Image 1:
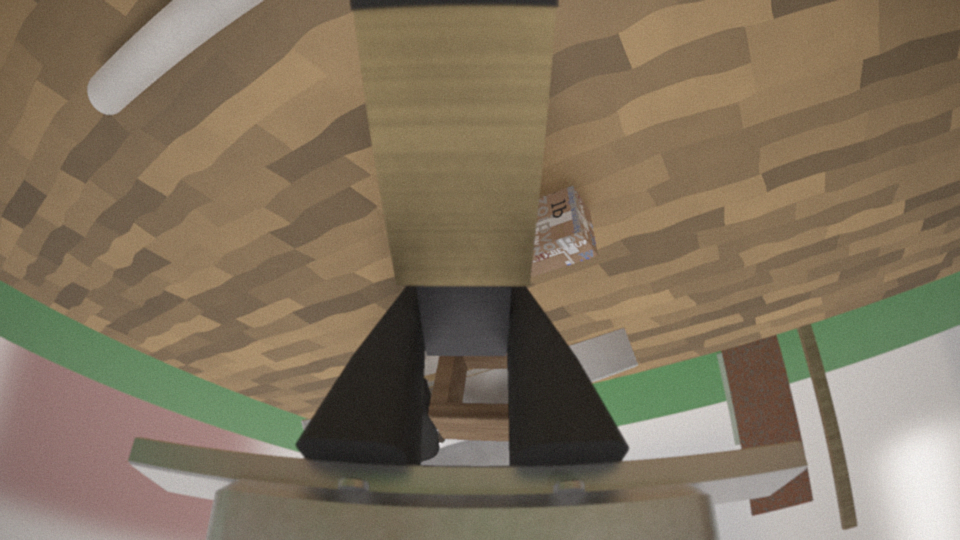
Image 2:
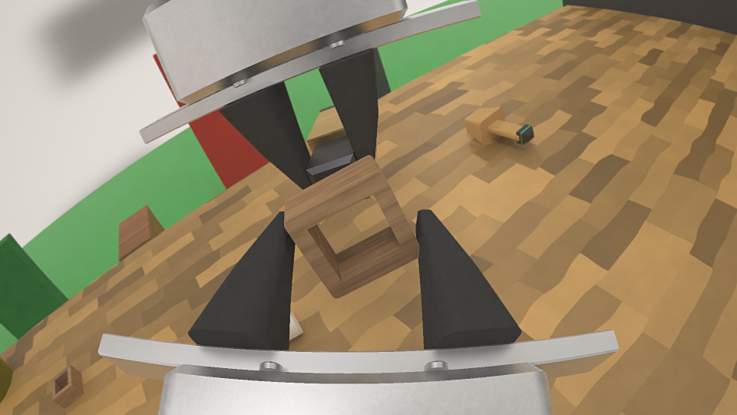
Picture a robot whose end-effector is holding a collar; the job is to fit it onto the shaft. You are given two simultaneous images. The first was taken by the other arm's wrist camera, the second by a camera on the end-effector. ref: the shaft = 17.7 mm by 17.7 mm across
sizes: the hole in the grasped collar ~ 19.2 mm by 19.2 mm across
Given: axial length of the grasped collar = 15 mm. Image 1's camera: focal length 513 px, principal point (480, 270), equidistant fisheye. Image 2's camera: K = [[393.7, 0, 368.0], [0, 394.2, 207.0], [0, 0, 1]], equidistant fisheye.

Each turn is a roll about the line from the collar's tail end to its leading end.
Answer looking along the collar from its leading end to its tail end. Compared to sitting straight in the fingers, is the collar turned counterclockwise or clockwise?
Clockwise
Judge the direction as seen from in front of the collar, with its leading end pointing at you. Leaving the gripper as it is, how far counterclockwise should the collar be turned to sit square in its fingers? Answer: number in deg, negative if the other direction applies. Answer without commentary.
25.5
